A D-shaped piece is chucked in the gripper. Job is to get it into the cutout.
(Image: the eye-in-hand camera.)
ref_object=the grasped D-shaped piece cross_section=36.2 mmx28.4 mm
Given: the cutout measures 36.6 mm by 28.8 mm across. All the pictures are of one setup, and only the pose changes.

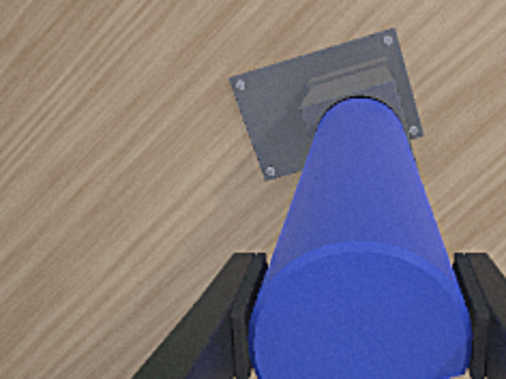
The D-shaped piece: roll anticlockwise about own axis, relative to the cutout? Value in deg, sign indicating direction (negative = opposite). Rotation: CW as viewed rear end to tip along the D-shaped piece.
0
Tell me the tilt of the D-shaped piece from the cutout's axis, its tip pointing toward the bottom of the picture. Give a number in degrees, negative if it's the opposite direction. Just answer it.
0
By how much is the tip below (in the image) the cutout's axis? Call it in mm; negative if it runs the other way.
+0.2
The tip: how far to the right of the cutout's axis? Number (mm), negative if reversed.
+0.1
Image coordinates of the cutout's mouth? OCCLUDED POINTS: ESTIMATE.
(360, 139)
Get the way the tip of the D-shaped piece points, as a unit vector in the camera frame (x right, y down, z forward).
[0.00, -0.27, 0.96]

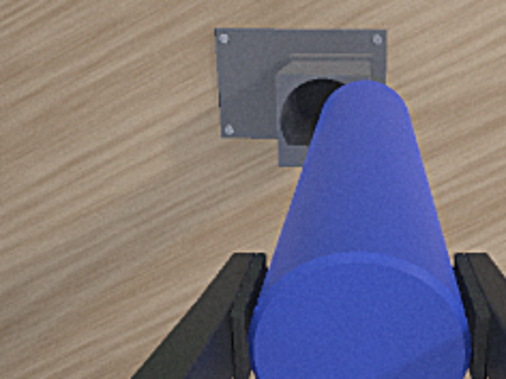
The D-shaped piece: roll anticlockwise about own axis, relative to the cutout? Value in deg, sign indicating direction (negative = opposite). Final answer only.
0
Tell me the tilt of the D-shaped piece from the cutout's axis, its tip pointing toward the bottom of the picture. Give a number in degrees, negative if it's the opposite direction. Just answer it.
-3
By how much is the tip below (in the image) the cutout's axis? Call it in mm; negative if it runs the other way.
-1.1
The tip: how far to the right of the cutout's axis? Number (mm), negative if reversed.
+17.3
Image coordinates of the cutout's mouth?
(323, 121)
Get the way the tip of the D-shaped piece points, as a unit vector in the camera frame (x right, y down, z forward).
[0.02, -0.33, 0.95]

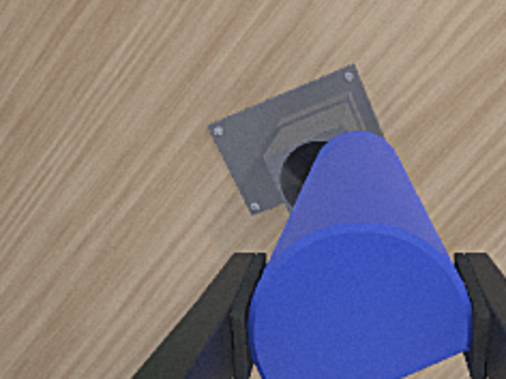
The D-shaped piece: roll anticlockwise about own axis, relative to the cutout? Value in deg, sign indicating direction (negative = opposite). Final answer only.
+2
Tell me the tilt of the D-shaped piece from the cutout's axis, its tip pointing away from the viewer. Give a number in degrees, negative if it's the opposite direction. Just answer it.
+6
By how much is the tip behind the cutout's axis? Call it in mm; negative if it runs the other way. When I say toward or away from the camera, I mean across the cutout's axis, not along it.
-11.3
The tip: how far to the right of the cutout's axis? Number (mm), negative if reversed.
+15.4
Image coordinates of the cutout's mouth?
(320, 180)
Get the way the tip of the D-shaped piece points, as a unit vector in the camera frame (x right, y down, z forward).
[-0.01, -0.16, 0.99]

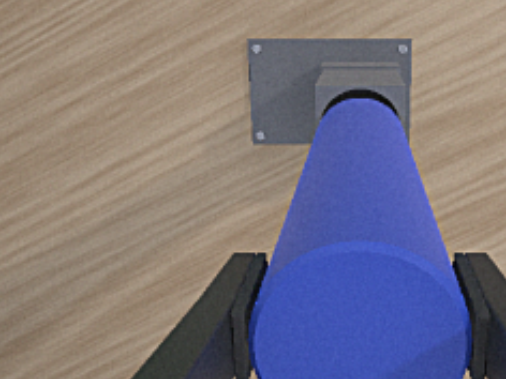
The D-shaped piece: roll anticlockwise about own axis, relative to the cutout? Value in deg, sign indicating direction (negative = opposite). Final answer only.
0
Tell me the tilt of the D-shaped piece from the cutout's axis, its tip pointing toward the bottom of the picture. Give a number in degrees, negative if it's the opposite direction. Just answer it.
0
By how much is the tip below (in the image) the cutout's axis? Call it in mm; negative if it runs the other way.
0.0
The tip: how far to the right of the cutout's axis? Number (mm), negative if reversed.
0.0
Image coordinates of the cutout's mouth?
(360, 129)
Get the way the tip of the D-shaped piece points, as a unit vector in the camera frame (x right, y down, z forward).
[0.00, -0.27, 0.96]

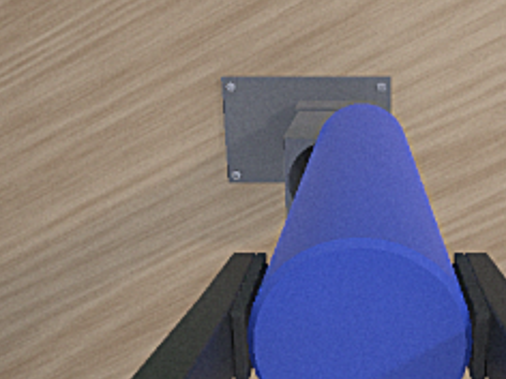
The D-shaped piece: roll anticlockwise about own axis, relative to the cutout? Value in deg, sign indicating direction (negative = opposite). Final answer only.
0
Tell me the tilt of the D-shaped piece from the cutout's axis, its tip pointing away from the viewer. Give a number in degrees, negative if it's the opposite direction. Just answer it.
+1
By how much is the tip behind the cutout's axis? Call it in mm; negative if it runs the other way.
-18.8
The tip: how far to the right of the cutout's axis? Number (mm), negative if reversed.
+11.6
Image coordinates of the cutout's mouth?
(330, 182)
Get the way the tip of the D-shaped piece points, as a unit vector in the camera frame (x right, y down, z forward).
[0.01, -0.25, 0.97]

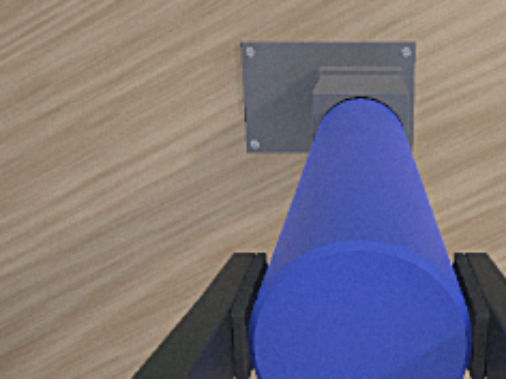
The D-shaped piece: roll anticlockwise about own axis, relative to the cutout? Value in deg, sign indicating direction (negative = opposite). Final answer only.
0
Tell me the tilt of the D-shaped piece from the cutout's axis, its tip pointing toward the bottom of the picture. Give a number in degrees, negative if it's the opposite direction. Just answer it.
0
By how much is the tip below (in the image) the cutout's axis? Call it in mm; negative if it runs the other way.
0.0
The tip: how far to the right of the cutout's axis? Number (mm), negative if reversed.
-0.1
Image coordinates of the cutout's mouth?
(360, 140)
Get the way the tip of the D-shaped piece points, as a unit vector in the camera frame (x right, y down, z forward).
[0.00, -0.27, 0.96]

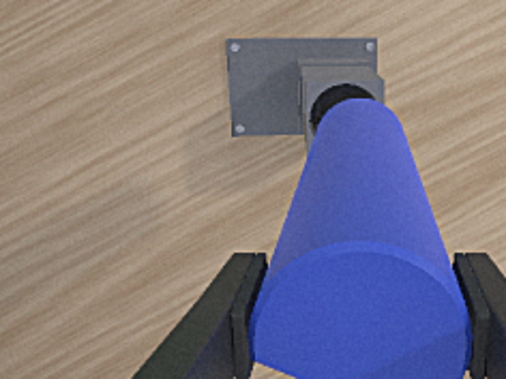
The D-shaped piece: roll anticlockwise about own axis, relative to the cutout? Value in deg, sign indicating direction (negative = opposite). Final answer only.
-26
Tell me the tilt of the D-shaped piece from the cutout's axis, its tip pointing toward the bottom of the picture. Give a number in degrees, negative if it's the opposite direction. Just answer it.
+1
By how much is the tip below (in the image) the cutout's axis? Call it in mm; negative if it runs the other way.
-3.0
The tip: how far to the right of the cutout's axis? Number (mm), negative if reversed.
-0.1
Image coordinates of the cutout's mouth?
(345, 119)
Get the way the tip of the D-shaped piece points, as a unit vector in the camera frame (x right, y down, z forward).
[0.00, -0.27, 0.96]

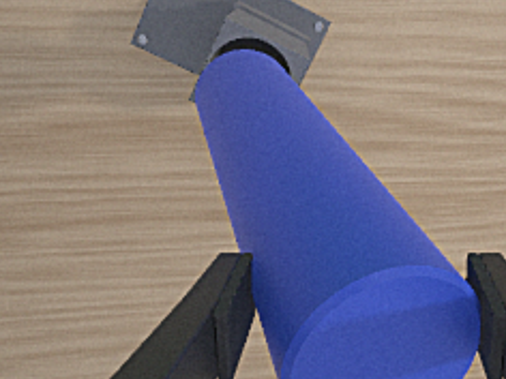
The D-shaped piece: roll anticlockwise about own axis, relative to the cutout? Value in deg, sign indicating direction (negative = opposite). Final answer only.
-1
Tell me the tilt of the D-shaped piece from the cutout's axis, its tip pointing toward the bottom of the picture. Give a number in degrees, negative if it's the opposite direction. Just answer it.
-6
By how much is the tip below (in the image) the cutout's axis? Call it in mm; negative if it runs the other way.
-0.2
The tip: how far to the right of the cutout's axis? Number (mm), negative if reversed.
0.0
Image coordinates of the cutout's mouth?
(249, 80)
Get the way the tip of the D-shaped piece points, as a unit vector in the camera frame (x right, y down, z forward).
[-0.34, -0.41, 0.84]
